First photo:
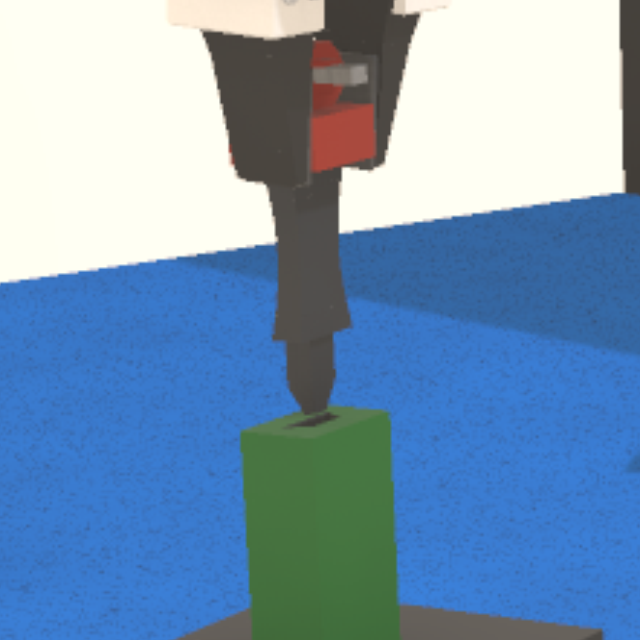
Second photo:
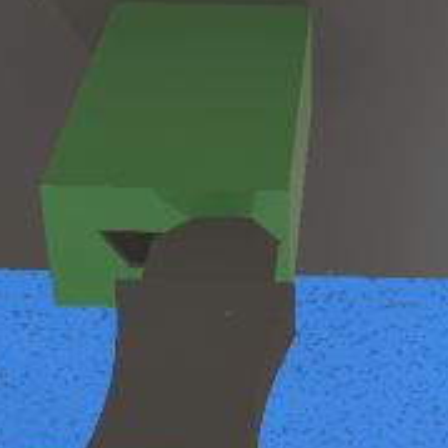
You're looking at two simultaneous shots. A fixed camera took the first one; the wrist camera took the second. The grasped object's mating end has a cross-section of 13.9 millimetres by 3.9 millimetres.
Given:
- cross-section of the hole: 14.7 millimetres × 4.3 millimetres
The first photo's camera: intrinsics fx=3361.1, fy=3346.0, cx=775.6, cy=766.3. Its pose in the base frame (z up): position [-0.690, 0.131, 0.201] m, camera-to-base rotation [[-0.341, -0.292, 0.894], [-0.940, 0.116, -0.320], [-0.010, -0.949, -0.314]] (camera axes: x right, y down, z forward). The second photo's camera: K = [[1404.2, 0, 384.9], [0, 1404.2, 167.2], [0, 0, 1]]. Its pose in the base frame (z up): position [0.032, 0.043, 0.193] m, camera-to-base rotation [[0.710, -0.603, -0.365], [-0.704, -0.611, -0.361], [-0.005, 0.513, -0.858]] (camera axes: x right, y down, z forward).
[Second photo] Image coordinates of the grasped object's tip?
(223, 223)

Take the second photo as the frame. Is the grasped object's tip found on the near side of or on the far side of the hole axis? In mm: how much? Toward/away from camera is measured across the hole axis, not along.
5.3 mm to the near side

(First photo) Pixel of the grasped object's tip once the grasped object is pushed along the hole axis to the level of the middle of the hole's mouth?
(317, 412)

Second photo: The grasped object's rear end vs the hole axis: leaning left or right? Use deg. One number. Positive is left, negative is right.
0

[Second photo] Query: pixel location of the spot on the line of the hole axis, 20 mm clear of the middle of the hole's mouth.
(141, 360)

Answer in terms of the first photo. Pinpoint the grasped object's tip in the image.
(317, 411)

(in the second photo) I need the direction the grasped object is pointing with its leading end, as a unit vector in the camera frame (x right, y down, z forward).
[0.02, -0.52, 0.86]

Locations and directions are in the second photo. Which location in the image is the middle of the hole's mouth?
(168, 250)

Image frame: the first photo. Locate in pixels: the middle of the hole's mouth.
(315, 420)

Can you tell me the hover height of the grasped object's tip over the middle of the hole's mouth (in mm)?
0.2

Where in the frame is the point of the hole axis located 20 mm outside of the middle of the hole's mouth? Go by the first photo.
(310, 320)

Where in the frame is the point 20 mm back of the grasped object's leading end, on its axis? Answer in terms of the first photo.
(311, 312)

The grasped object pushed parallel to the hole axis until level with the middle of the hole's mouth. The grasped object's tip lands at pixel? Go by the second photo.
(223, 222)

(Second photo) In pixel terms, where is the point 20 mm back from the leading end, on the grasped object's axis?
(201, 332)
